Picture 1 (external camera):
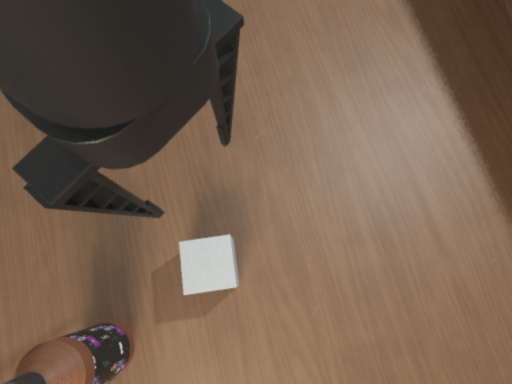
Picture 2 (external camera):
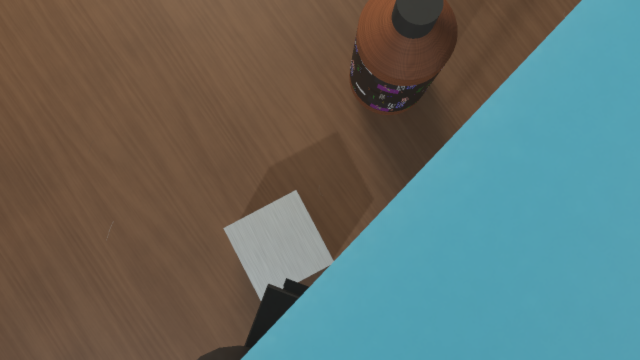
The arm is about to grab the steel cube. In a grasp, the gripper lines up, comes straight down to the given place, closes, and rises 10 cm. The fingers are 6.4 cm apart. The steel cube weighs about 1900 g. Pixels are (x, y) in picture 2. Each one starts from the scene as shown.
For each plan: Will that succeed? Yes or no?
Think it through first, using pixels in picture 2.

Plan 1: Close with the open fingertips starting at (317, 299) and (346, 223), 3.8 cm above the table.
Way in: clear.
The fingers overlap it by 2.4 cm from their tips.
They meet a corner or a slope.
That's too steep for friction to hold.
Answer: No

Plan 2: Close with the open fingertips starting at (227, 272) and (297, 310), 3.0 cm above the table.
Way in: clear.
The fingers overlap it by 3.3 cm from their tips.
They meet a corner or a slope.
That's too steep for friction to hold.
Answer: No
